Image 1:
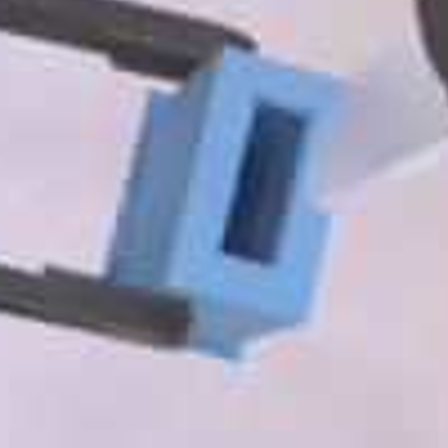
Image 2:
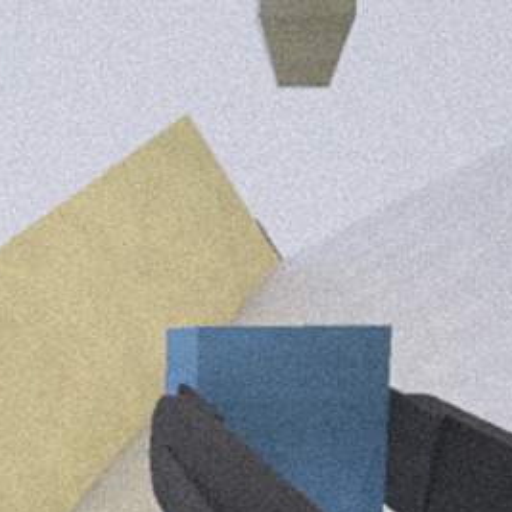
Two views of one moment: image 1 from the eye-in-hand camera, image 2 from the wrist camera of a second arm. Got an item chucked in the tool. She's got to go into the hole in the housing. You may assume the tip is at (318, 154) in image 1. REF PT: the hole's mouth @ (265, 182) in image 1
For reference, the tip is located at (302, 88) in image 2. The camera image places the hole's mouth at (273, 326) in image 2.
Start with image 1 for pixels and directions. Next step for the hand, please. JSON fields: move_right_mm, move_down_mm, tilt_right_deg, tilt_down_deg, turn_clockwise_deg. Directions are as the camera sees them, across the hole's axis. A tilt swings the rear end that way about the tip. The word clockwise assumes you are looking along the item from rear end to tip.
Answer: {"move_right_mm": 2.1, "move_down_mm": -1.5, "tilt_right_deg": 0, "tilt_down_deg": 0, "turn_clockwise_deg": -4}
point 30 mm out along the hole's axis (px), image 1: (349, 133)
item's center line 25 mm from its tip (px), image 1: (407, 103)
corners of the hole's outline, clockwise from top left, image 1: (257, 99), (310, 114), (273, 267), (220, 251)
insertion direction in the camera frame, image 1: [-0.05, 0.21, 0.98]
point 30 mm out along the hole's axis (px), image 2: (281, 76)
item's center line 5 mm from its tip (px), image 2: (304, 44)
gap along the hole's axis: 2.83 cm
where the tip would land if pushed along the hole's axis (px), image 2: (294, 326)
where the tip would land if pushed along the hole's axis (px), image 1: (243, 198)
